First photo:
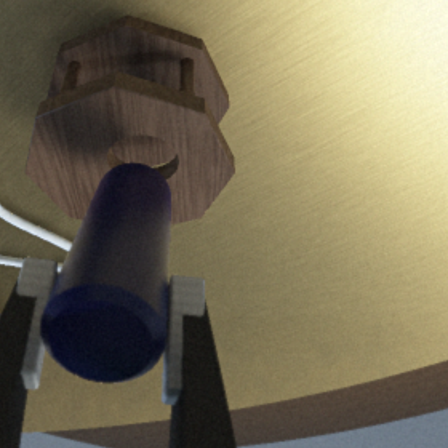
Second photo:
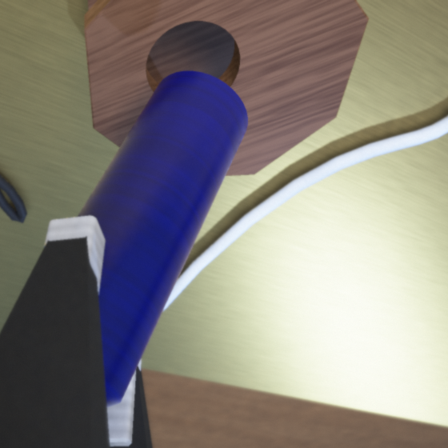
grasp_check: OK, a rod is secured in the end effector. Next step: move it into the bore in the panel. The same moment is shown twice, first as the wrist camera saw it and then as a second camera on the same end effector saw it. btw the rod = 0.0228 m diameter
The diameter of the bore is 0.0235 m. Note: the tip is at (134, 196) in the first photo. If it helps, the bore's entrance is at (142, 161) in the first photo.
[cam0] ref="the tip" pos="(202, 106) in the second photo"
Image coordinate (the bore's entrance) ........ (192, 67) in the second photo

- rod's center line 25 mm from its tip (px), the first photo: (126, 231)
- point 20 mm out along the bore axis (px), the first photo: (138, 209)
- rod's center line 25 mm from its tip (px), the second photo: (160, 185)
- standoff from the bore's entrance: 15 mm
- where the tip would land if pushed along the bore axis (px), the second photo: (194, 72)
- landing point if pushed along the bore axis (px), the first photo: (138, 160)
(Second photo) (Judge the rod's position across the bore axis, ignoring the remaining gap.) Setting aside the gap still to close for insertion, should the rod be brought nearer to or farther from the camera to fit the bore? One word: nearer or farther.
nearer
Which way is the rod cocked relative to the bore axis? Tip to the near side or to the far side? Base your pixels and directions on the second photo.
near side
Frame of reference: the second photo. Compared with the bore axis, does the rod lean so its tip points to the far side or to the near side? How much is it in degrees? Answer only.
2° to the near side
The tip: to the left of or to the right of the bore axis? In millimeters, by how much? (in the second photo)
0 mm
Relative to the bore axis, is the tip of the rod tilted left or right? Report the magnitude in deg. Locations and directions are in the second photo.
30° right
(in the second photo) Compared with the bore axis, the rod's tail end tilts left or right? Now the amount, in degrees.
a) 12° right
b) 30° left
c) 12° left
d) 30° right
b
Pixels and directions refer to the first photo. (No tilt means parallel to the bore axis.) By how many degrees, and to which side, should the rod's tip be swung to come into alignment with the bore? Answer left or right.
3 degrees, left
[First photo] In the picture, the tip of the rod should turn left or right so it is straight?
left
